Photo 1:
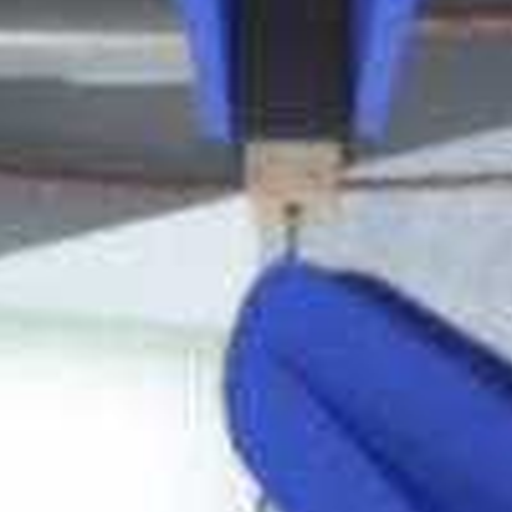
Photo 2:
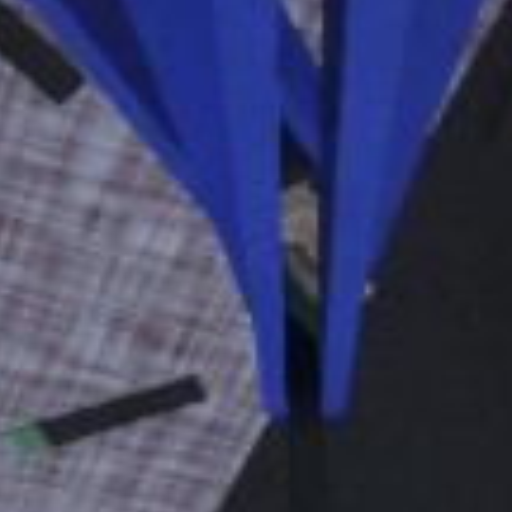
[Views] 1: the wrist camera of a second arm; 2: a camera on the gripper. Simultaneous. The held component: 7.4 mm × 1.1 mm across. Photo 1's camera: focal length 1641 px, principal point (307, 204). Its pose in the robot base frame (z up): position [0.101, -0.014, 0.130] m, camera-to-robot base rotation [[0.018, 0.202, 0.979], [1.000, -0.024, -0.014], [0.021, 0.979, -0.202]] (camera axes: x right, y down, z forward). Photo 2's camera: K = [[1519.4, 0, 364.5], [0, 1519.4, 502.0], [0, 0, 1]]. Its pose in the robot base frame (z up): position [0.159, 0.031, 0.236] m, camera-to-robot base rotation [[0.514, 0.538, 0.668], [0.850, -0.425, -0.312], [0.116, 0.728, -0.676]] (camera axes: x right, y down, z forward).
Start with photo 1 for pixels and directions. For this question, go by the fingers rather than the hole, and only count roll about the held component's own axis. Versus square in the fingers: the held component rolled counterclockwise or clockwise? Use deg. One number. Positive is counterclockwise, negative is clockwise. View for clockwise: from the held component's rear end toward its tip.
29
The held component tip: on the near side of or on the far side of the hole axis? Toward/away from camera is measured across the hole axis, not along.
Near side
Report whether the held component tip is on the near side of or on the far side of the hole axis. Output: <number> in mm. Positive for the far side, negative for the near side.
-3
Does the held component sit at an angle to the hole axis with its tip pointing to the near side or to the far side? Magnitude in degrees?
7° to the near side
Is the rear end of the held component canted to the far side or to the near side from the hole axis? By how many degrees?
7° to the far side
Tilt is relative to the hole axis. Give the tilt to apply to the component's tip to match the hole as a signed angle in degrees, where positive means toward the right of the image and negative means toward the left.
-8°
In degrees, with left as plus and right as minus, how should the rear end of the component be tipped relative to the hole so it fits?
-8°
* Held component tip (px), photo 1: (293, 221)
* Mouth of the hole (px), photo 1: (293, 211)
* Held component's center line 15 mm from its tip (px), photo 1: (275, 378)
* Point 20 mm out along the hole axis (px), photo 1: (296, 418)
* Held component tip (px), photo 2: (298, 262)
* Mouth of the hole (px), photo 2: (309, 269)
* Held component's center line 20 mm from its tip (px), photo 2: (305, 404)
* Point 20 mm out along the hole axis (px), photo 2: (327, 388)
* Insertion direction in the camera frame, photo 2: [-0.12, -0.73, 0.67]
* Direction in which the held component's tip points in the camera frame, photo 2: [-0.06, -0.84, 0.54]
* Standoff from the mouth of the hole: 2 mm
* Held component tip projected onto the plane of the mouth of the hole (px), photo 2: (297, 253)
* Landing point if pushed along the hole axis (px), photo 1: (293, 205)
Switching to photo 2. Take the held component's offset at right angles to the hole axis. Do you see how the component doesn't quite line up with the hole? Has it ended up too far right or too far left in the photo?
It's ended up too far left.
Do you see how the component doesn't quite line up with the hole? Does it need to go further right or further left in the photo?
It needs to go further right.
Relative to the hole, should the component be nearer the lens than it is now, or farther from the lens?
Farther
